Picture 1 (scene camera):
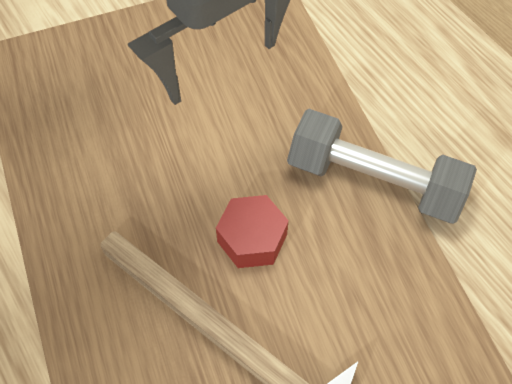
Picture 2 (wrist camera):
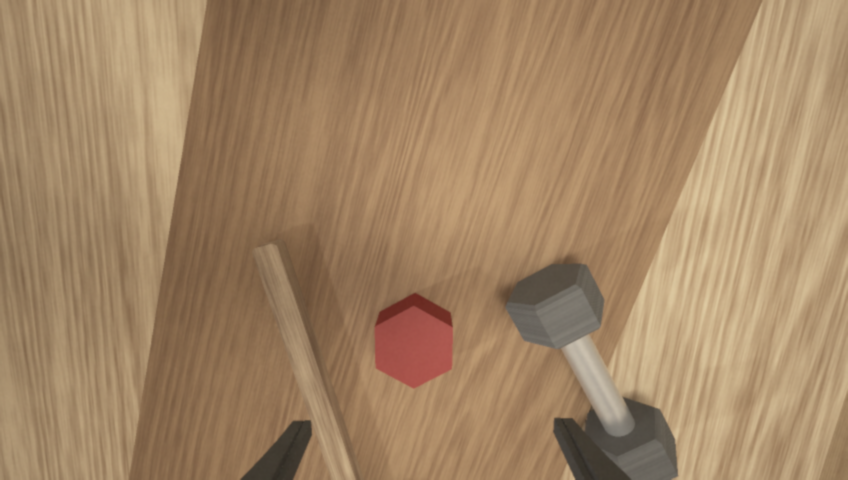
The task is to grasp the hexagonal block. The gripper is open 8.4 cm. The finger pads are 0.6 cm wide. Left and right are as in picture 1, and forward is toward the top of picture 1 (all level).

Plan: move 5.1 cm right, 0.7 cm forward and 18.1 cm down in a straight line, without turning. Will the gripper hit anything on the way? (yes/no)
yes
